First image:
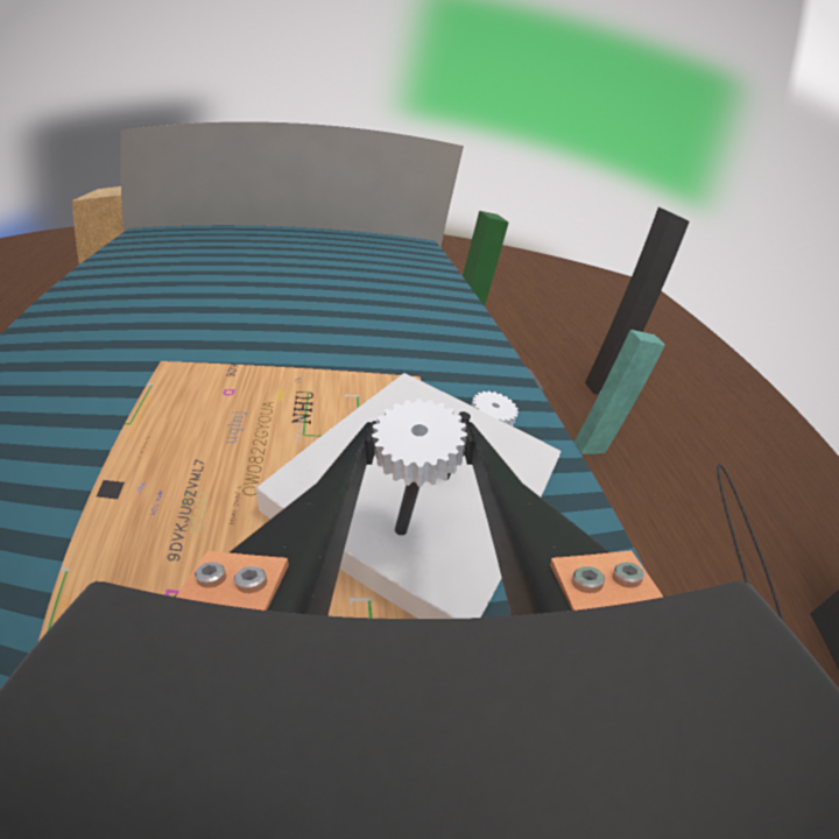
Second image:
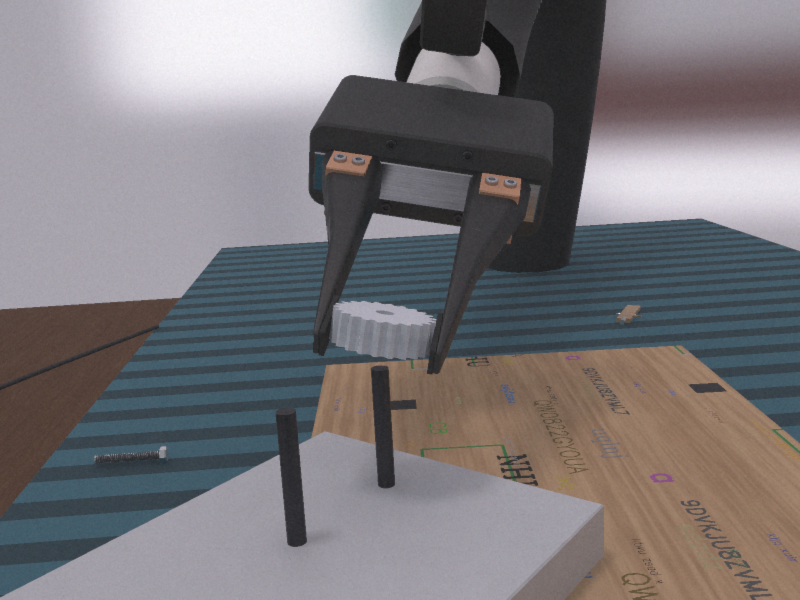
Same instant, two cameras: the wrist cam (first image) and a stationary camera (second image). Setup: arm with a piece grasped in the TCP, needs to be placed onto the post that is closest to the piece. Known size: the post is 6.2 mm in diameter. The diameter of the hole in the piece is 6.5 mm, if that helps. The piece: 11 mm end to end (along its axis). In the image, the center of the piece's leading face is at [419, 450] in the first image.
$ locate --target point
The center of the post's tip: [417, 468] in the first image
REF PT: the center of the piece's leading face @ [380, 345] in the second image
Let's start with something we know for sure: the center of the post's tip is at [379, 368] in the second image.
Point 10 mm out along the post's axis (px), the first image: [422, 450]
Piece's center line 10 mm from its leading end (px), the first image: [419, 433]
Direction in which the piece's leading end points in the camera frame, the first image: [0.00, 0.72, 0.70]
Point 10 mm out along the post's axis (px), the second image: [378, 340]
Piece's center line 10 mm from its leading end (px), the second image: [384, 316]
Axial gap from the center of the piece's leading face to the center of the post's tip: 8.7 mm
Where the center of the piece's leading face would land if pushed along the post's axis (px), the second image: [381, 369]
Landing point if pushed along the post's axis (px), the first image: [415, 465]
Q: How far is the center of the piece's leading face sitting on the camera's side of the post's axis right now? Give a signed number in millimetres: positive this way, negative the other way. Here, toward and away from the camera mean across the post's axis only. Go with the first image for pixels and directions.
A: -1.1
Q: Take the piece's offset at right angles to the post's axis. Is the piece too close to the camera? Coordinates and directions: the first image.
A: No.
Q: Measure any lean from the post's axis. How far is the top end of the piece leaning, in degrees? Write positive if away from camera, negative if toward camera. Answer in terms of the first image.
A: -7°
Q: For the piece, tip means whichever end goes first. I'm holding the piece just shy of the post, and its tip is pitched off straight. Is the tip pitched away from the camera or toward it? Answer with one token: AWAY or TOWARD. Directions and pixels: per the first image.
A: AWAY
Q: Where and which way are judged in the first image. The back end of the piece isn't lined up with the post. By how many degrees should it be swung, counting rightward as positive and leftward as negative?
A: +10°
